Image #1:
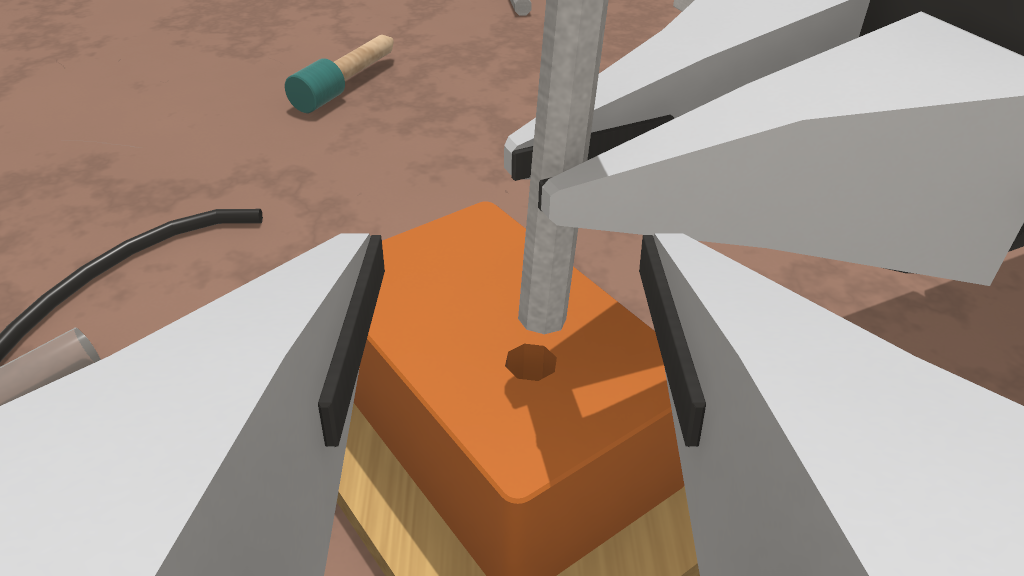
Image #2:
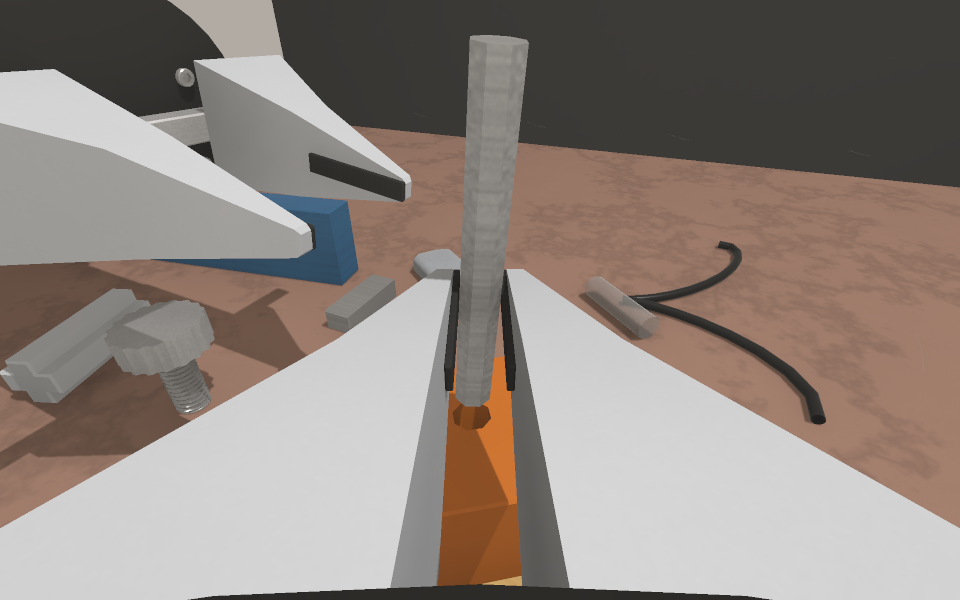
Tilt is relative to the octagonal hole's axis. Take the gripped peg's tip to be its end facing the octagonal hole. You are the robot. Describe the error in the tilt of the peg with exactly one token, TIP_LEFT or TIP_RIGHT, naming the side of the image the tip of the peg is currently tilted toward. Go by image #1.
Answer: TIP_LEFT
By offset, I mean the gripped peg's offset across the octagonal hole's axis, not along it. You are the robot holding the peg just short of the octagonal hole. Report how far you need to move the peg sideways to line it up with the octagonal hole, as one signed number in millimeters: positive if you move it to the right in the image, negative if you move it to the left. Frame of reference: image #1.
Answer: -1.7 mm
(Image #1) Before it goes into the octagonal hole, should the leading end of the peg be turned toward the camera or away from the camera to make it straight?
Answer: away
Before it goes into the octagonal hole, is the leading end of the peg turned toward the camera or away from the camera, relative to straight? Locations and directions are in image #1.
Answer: toward
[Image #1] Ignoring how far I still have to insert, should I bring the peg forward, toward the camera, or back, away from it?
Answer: I should bring it forward.
